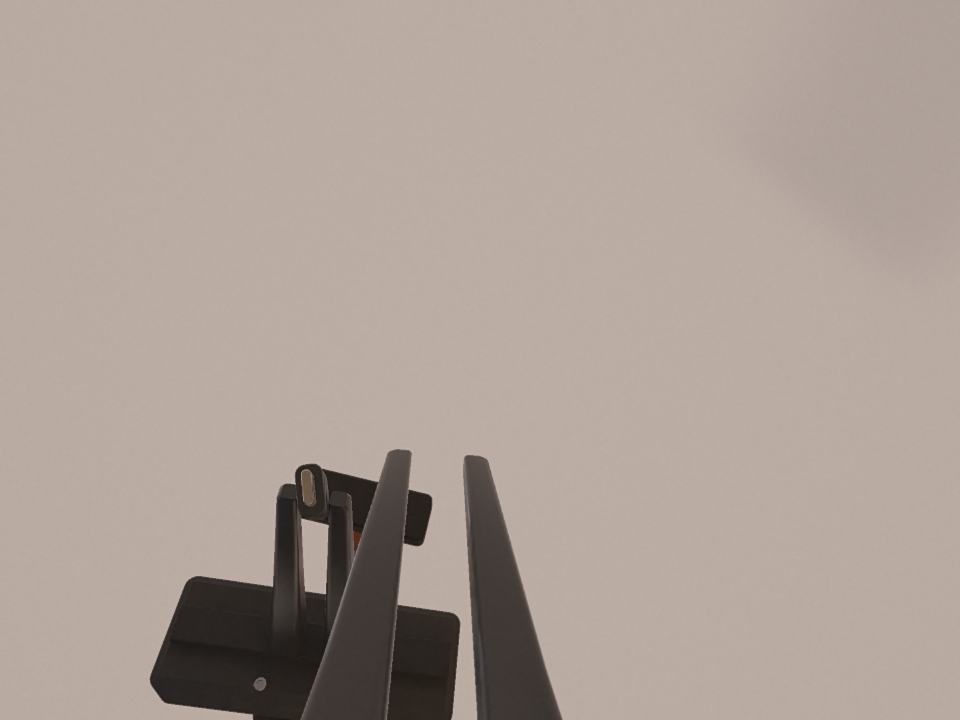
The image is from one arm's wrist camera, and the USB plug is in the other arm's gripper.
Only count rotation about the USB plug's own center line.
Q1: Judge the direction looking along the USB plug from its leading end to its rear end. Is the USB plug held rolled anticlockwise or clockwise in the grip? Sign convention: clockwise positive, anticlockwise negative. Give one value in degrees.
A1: -17.9

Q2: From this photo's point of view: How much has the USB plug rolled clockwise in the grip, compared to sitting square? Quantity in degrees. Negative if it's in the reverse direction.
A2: -17.9

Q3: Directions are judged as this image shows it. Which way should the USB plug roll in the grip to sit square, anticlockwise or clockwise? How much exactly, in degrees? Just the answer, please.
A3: Clockwise, 17.9°

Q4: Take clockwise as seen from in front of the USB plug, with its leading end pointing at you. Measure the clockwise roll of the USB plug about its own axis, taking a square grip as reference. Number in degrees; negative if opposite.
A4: -17.9
